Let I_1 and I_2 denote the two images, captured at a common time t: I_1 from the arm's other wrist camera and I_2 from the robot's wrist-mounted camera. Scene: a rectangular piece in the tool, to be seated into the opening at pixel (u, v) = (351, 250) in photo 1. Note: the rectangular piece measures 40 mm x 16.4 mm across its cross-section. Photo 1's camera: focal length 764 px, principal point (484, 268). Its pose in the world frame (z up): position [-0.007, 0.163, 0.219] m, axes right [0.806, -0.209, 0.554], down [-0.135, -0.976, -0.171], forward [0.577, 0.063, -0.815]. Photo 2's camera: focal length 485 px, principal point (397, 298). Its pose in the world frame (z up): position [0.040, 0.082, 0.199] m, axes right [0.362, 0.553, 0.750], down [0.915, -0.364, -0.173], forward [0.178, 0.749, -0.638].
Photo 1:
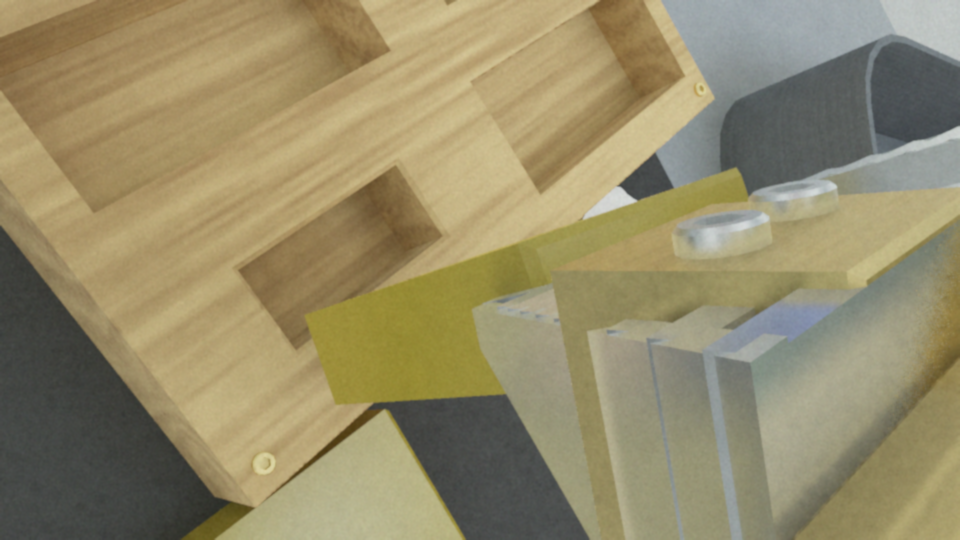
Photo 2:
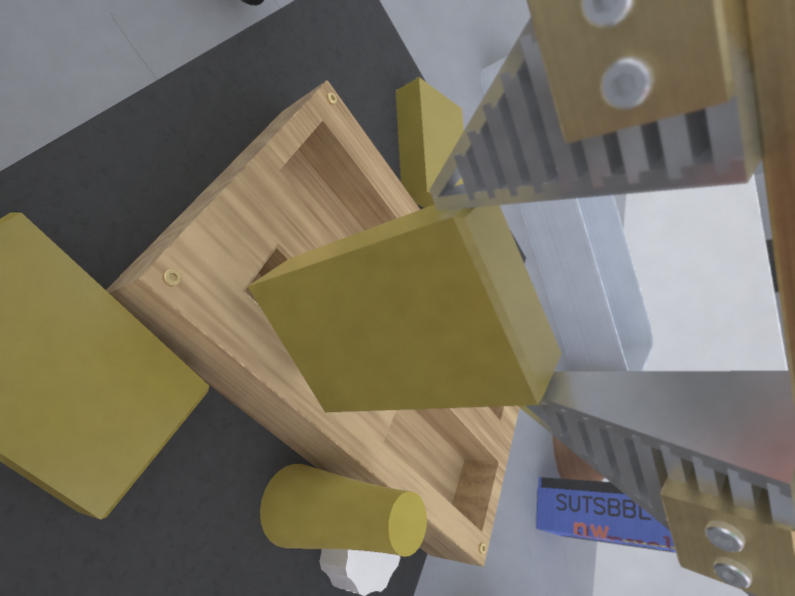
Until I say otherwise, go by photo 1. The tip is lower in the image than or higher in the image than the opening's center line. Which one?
lower

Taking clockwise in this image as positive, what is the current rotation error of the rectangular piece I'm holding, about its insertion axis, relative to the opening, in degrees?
+17.1°

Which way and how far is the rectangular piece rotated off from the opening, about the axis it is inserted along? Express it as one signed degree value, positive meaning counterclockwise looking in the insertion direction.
-17.1°

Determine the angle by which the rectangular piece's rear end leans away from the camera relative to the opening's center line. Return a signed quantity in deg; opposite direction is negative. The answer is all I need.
0.0
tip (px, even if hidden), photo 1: (412, 323)
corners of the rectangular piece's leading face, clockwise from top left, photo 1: (310, 320), (477, 261), (499, 326), (336, 396)
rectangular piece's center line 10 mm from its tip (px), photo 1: (439, 317)
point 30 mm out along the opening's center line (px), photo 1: (422, 218)
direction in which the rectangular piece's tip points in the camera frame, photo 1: [-0.55, 0.17, 0.81]
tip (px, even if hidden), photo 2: (304, 335)
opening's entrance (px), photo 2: (309, 314)
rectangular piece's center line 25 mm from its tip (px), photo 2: (370, 322)
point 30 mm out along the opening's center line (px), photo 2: (377, 297)
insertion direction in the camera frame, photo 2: [-0.75, 0.17, 0.64]
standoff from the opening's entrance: 16 mm
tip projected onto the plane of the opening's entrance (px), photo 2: (271, 342)
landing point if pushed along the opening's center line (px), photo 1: (375, 332)

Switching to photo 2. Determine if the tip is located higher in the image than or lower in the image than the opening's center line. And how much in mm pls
6 mm lower
